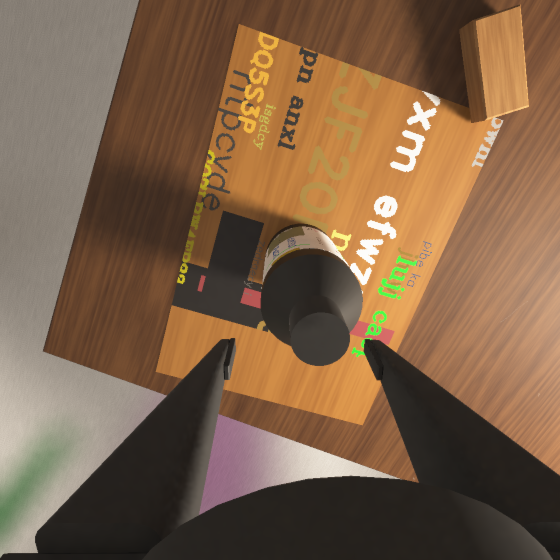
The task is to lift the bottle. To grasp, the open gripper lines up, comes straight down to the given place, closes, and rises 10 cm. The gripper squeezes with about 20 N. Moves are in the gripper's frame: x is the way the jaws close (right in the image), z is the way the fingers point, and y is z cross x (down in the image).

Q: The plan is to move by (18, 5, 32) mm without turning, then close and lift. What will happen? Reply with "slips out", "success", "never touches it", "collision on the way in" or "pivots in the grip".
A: success

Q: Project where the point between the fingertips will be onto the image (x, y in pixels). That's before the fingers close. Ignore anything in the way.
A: (330, 324)

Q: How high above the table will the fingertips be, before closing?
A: 126 mm

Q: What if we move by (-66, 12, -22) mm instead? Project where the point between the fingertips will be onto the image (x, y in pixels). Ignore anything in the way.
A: (135, 397)

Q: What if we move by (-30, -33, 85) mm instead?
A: (246, 234)
